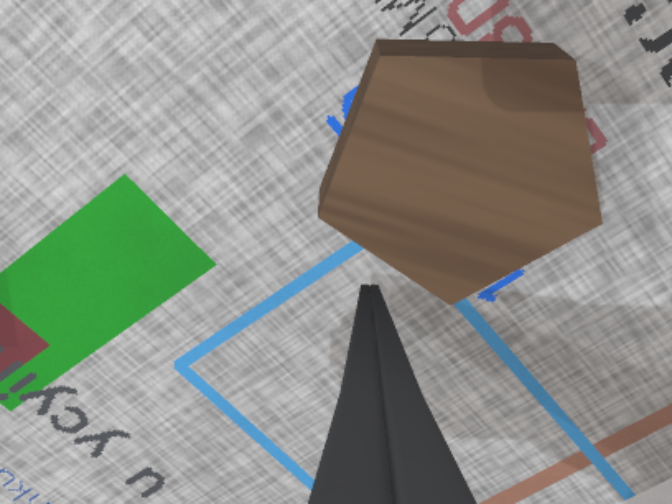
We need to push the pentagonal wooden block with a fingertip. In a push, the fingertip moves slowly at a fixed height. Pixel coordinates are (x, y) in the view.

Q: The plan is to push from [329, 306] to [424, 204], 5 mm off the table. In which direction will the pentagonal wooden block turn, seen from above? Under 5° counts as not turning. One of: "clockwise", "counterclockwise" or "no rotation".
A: no rotation
